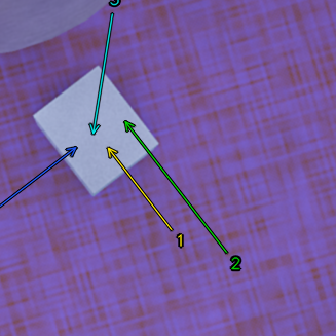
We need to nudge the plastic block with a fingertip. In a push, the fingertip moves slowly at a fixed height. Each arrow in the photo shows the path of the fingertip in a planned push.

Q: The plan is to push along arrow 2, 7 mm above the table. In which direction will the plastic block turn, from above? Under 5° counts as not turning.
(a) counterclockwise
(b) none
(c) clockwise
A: a
